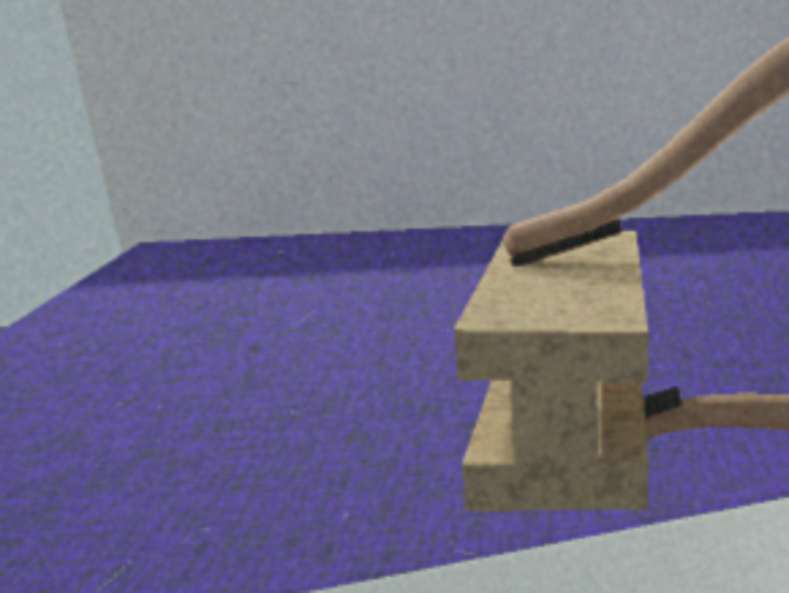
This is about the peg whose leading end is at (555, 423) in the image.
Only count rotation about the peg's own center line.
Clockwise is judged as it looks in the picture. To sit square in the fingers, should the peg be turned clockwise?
no
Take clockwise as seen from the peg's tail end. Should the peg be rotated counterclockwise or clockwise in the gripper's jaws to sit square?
clockwise
